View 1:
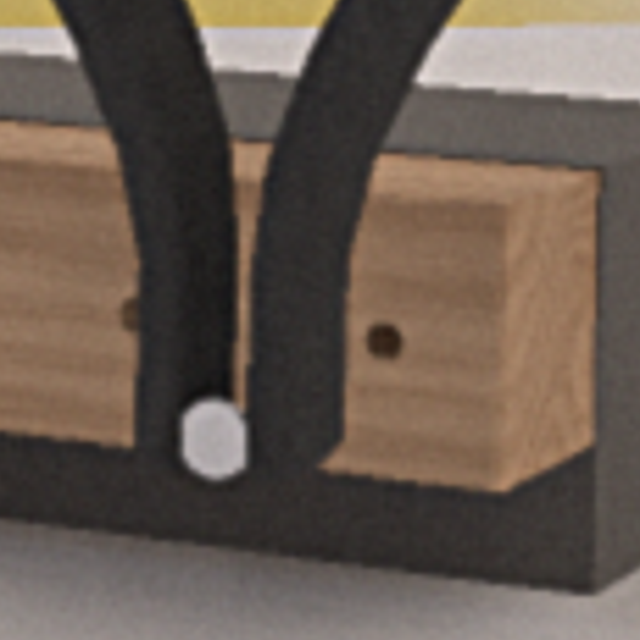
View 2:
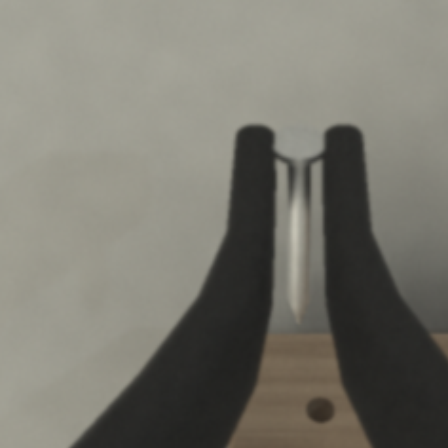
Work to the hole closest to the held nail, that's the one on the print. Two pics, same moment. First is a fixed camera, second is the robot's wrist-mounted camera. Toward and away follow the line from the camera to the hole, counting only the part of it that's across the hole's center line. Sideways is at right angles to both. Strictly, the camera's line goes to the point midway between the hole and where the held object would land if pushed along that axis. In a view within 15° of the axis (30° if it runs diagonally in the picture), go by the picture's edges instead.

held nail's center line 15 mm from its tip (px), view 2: (299, 230)
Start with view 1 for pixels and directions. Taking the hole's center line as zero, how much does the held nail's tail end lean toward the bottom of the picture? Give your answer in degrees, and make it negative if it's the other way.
0
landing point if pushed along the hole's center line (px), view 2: (296, 405)
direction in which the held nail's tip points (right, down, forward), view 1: [0.40, -0.06, 0.91]
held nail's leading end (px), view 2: (299, 323)
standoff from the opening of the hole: 14.6 mm
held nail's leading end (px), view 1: (348, 380)
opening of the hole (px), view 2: (320, 409)
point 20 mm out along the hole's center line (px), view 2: (325, 295)
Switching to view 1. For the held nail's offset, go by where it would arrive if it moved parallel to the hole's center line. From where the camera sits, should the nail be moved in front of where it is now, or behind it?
behind
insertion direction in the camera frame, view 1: [0.42, -0.06, 0.91]
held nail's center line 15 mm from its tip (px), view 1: (279, 410)
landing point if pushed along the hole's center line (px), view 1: (414, 352)
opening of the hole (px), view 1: (384, 342)
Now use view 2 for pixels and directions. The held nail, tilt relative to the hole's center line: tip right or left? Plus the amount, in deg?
1° right
